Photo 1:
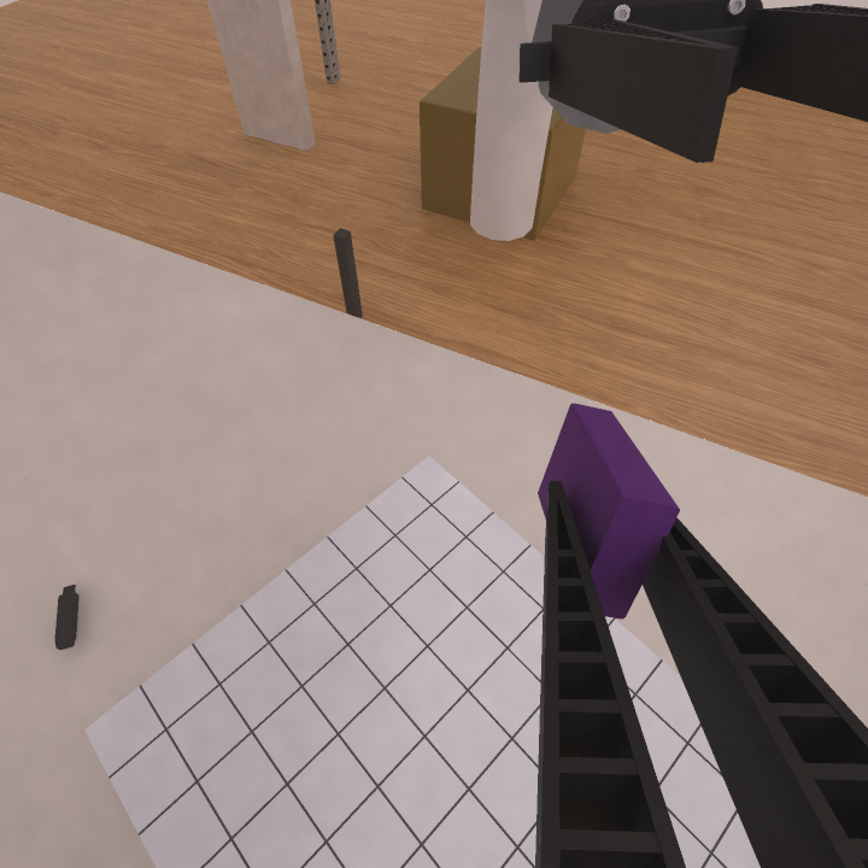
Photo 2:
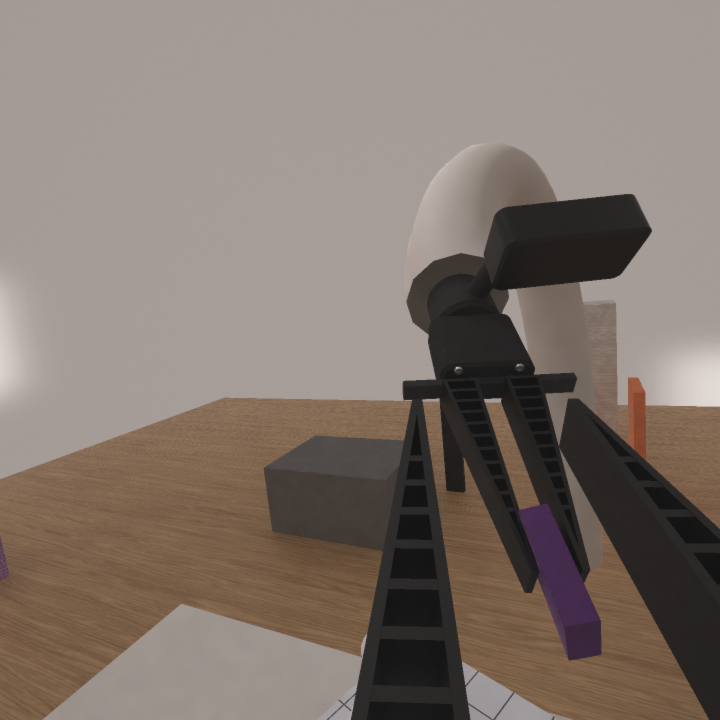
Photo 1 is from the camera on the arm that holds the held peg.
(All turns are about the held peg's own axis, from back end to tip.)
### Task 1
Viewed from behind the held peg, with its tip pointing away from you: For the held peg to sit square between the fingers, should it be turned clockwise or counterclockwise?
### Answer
counterclockwise

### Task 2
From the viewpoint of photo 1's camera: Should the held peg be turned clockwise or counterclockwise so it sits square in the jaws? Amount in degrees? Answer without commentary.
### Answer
counterclockwise, 15°
